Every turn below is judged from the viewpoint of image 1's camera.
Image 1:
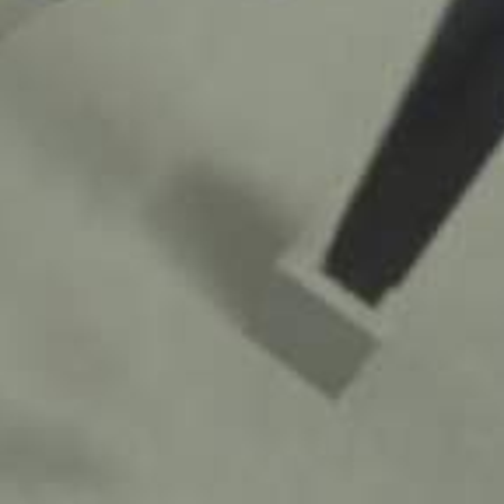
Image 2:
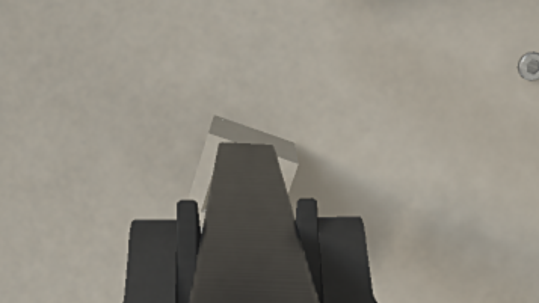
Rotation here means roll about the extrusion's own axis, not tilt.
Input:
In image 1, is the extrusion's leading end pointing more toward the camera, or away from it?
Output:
Away
